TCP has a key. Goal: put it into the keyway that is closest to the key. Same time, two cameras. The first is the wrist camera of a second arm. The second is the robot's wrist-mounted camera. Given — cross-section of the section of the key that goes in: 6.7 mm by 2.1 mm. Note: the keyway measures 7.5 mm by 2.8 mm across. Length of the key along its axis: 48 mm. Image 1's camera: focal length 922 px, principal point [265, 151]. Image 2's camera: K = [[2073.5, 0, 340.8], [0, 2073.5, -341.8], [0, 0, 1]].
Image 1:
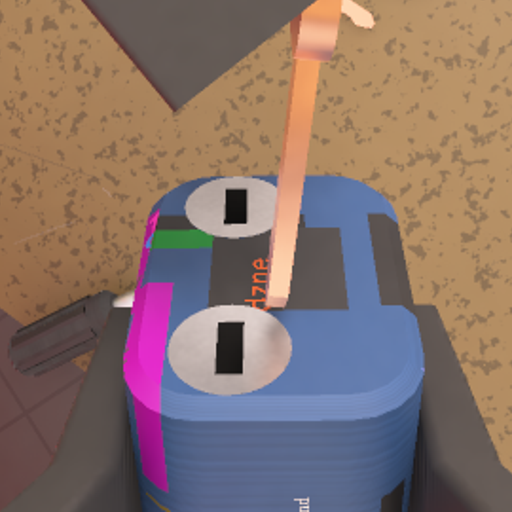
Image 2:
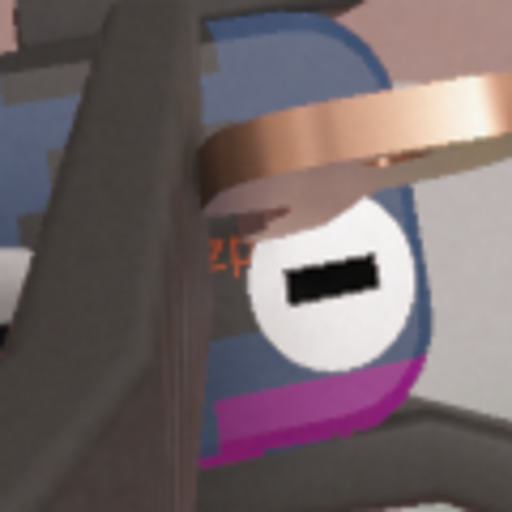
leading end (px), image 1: [274, 301]
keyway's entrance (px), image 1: [229, 347]
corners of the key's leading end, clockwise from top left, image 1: [265, 294], [284, 296], [284, 307], [264, 306]
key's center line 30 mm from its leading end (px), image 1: [308, 32]
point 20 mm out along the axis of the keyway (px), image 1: [222, 189]
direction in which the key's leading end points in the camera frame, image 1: [-0.10, 0.89, 0.45]
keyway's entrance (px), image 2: [332, 279]
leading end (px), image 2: [270, 225]
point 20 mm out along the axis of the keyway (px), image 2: [425, 279]
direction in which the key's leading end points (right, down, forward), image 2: [-0.18, 0.37, 0.91]
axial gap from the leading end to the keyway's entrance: 2.1 mm
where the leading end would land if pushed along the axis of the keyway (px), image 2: [262, 226]
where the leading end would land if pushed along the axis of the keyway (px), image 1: [274, 315]
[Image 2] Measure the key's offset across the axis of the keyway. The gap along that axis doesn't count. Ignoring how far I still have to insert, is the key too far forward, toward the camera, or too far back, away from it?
It's too far forward.
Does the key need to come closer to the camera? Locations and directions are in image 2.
No.
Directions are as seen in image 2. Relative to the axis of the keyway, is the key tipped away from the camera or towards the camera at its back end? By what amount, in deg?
towards, 8°
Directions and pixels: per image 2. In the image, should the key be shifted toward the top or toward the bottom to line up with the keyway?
Toward the bottom
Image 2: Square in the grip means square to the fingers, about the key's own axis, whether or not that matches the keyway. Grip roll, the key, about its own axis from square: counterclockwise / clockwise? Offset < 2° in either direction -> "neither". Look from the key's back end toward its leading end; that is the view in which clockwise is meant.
counterclockwise
